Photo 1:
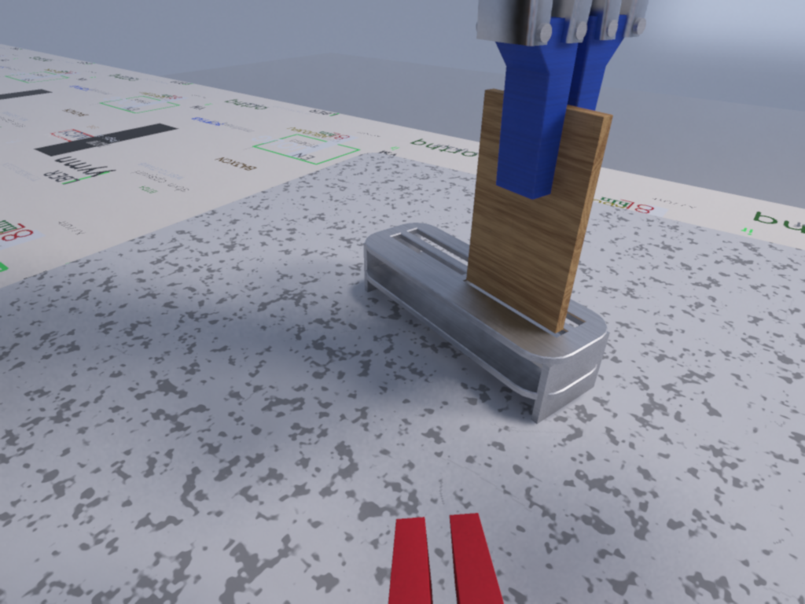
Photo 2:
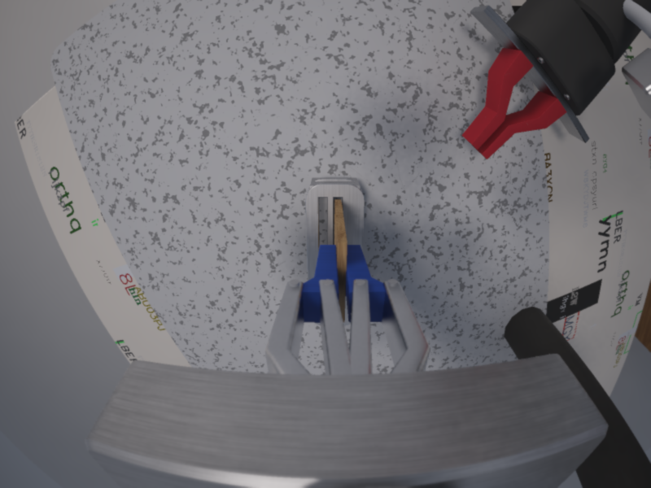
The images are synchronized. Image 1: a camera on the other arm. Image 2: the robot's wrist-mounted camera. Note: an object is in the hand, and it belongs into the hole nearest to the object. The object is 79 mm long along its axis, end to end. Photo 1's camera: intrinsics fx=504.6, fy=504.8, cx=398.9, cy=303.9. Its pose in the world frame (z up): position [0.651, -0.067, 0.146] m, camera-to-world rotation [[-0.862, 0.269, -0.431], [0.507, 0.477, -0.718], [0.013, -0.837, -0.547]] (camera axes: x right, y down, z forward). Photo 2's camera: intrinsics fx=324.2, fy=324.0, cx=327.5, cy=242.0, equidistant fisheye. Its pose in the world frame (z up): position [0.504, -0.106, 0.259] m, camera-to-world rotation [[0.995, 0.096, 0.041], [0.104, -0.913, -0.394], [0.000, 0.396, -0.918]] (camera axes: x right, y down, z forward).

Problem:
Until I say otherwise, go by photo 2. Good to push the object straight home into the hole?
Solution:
Yes. It's lined up and straight, so slide it straight in.
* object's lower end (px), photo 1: (510, 303)
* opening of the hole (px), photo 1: (511, 303)
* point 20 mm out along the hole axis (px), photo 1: (518, 261)
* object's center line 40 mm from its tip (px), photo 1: (525, 212)
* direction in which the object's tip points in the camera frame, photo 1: [-0.01, 0.84, 0.55]
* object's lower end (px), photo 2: (337, 231)
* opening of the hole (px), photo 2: (337, 230)
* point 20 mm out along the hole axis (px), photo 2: (338, 240)
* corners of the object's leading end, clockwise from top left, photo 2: (334, 199), (341, 199), (340, 260), (334, 260)
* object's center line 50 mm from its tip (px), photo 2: (339, 261)
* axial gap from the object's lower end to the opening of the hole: 0.2 mm
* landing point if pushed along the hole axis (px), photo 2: (337, 231)
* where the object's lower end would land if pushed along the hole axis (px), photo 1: (510, 303)
